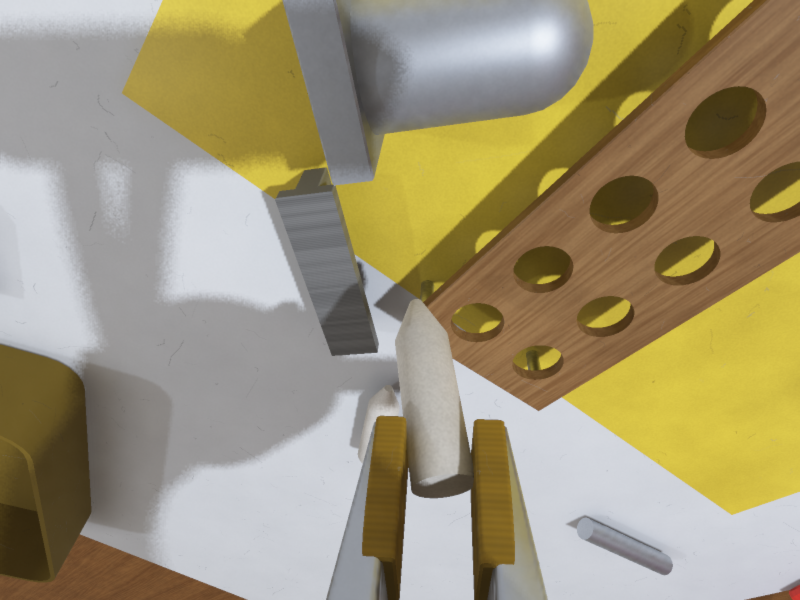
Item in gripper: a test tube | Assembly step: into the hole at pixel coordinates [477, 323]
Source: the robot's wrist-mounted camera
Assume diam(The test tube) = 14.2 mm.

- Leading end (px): (415, 303)
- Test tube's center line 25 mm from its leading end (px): (427, 379)
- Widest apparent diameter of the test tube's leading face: 13 px
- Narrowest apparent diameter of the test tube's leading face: 8 px
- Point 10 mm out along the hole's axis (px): (478, 344)
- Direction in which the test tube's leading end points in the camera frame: [-0.10, -0.77, 0.64]
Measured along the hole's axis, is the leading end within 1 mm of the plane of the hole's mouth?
No
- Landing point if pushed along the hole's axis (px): (418, 266)
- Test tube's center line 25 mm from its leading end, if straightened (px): (410, 369)
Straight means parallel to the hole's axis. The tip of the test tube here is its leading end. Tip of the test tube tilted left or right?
Left
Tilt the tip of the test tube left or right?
Right
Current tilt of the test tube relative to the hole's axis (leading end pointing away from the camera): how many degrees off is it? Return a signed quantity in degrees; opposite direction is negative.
-11
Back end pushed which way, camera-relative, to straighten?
Toward the camera.
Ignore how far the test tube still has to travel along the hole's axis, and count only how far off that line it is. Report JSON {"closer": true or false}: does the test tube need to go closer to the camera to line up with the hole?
{"closer": false}
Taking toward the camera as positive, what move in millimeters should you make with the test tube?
-23.4 mm
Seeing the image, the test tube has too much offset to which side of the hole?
The left
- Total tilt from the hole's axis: 14°
